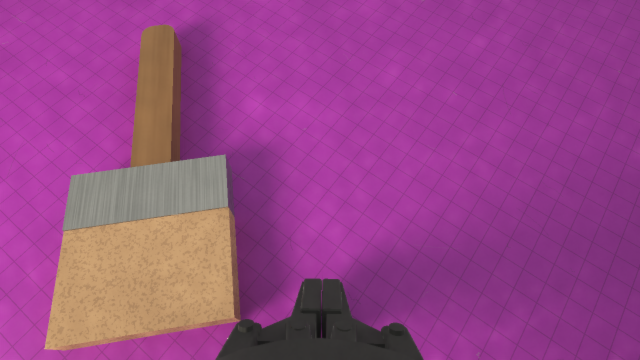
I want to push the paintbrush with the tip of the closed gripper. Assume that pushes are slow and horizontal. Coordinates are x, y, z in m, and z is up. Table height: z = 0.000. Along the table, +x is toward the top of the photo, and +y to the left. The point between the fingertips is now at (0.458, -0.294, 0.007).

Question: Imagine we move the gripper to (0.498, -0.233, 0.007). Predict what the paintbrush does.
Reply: It slides, and turns clockwise by about 15° (seen from above).

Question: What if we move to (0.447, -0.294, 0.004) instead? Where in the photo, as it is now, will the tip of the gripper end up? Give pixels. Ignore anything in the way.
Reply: (321, 336)
